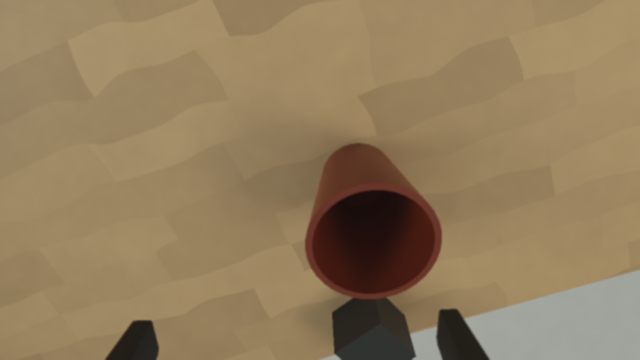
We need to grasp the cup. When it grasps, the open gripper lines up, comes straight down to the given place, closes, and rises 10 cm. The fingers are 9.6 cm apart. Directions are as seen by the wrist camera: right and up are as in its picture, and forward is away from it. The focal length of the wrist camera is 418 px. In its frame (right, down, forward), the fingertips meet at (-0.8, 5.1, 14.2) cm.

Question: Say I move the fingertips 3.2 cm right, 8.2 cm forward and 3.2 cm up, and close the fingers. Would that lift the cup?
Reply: Yes.

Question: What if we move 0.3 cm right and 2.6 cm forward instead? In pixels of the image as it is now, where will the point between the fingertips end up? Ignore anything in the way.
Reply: (308, 306)

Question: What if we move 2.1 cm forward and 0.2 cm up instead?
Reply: (299, 306)

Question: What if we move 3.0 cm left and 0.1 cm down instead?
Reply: (207, 332)
